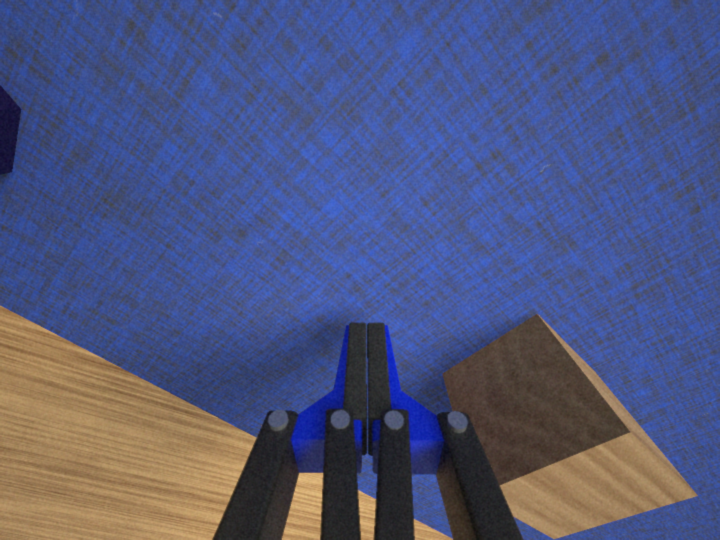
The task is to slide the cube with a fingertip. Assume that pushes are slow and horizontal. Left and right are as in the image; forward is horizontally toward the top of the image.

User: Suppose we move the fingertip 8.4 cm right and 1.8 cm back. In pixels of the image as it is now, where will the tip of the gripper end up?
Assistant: (579, 377)

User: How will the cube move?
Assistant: It slides, and turns clockwise by about 45° (seen from above).
